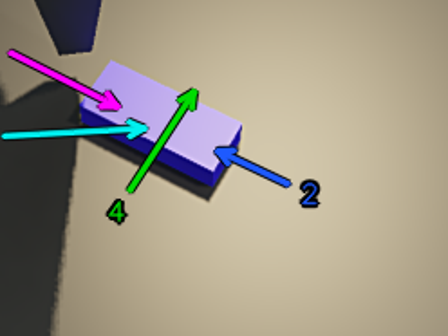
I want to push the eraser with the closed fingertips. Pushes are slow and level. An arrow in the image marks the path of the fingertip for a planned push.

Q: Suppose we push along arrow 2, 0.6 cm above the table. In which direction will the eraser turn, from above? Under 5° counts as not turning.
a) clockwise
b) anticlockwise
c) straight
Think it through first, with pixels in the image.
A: The push goes from [287, 183] to [218, 150].
In the image, it goes mostly left.
The center of mass is at [160, 122].
The push's line passes through the center of mass.
Pushing left, through the center of mass, slides it with almost no turn.
Answer: c
